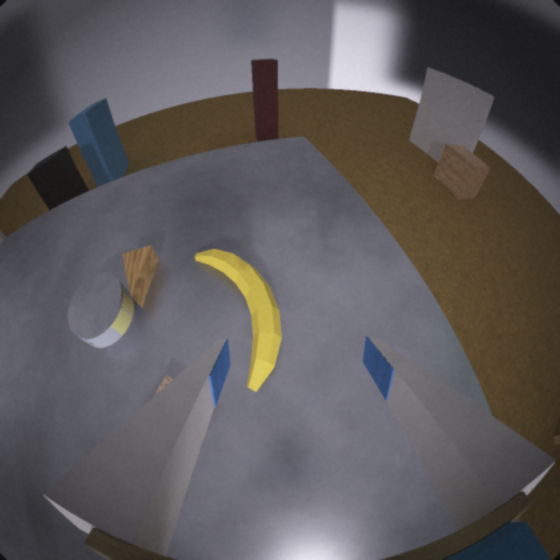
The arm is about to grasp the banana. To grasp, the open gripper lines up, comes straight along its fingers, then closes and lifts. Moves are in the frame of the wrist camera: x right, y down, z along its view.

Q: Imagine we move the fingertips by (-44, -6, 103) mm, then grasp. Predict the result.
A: It's held firmly, and lifts cleanly.

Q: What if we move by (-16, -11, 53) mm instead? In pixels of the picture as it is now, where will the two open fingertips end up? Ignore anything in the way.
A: (223, 319) and (324, 318)

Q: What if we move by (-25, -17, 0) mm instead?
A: (189, 323) and (325, 323)

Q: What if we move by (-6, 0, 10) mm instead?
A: (223, 347) and (350, 345)

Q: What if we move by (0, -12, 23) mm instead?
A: (235, 325) and (353, 323)
